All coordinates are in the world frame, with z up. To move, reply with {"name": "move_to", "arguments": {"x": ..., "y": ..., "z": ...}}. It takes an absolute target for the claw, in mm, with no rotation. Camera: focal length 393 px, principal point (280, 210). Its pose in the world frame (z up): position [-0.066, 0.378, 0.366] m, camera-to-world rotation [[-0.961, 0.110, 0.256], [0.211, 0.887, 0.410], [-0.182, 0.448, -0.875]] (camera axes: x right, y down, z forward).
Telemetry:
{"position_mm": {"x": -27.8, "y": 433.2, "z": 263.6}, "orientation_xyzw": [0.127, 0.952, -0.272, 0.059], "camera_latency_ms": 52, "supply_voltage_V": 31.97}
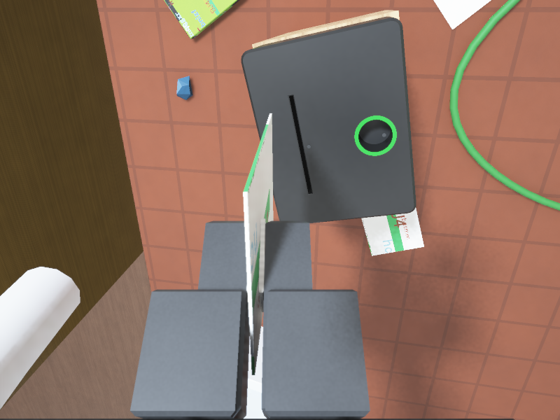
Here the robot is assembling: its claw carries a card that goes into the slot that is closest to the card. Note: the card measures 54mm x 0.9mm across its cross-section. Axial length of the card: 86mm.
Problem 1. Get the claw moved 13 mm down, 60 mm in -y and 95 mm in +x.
{"name": "move_to", "arguments": {"x": 67.2, "y": 373.2, "z": 250.6}}
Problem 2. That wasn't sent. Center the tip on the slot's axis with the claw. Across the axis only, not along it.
{"name": "move_to", "arguments": {"x": -34.5, "y": 435.8, "z": 263.6}}
